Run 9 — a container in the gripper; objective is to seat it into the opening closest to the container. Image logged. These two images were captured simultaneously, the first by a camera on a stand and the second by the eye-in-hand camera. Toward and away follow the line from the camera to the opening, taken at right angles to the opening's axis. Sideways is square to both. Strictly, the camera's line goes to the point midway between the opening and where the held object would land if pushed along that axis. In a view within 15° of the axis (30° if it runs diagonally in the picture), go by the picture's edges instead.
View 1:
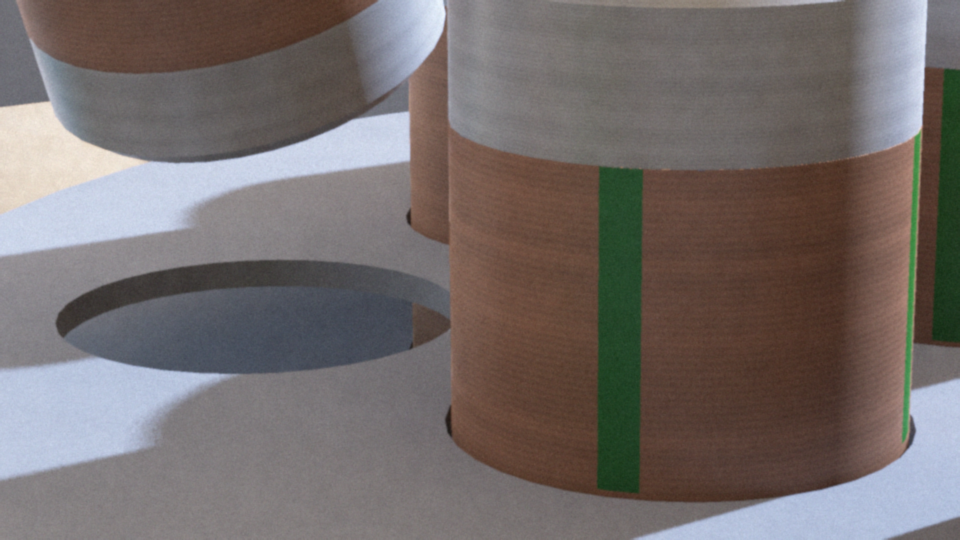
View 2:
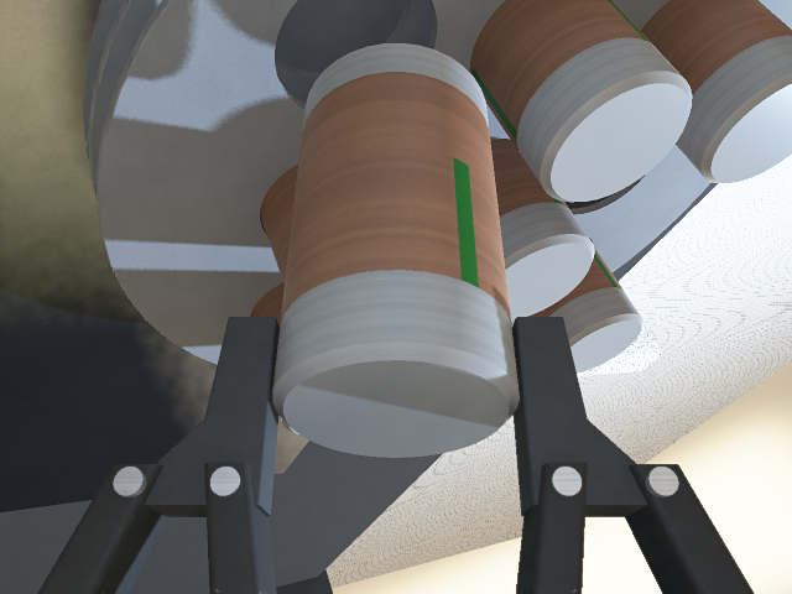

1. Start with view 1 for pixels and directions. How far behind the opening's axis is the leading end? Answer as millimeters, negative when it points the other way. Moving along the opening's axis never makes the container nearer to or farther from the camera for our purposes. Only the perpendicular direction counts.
0.1
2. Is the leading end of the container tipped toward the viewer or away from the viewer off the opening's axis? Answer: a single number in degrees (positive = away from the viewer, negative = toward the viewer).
17
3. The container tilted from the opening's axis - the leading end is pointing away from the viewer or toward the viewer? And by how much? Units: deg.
away, 17°
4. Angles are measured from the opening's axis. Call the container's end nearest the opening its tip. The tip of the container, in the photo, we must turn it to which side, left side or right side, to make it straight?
left
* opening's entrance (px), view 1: (259, 312)
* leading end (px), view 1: (251, 65)
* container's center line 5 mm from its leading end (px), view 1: (240, 24)
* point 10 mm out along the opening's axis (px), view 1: (256, 224)
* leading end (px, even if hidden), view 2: (396, 116)
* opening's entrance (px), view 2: (358, 48)
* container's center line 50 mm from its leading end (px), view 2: (396, 286)
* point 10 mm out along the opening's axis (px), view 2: (371, 72)
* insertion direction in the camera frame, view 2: [-0.35, -0.78, 0.52]
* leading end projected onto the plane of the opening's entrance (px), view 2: (358, 48)
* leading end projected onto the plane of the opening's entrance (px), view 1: (260, 311)
